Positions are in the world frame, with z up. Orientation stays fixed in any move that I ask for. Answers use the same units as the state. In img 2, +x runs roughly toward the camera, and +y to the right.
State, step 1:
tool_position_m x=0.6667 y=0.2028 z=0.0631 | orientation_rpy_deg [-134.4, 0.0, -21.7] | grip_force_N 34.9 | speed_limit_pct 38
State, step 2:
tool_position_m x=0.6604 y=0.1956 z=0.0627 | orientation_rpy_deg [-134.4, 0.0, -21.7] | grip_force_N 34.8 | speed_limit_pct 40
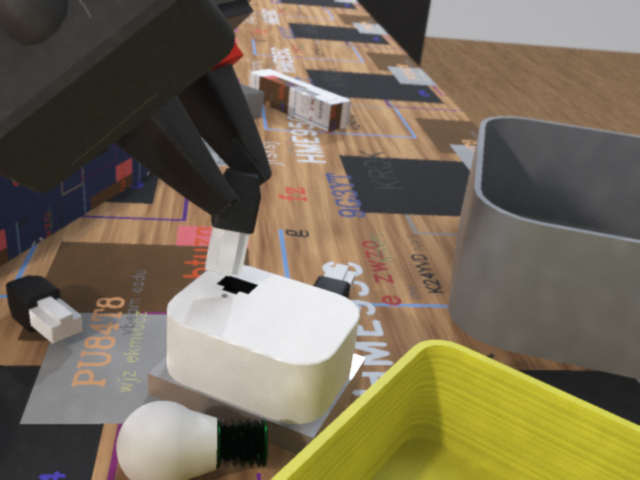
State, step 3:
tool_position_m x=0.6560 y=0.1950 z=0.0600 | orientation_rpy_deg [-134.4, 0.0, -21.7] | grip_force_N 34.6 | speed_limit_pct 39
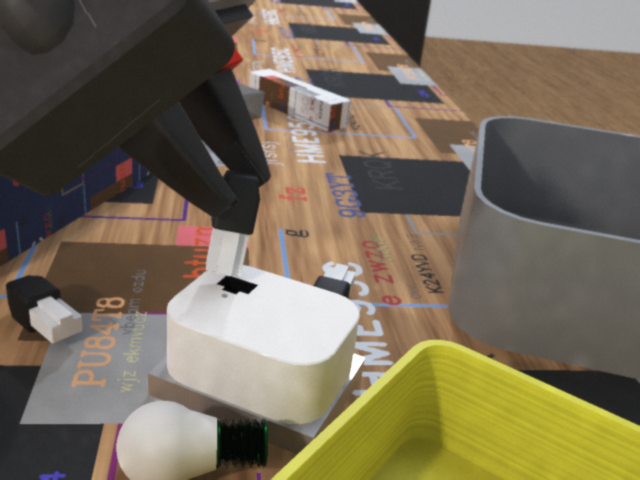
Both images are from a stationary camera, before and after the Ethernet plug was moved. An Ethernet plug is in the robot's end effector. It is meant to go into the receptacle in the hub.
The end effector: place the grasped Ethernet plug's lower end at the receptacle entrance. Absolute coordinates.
x=0.6578 y=0.2003 z=0.0563
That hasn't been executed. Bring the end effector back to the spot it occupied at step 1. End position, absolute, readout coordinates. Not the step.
x=0.6667 y=0.2028 z=0.0631
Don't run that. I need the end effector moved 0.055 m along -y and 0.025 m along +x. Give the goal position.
x=0.6810 y=0.1400 z=0.0600
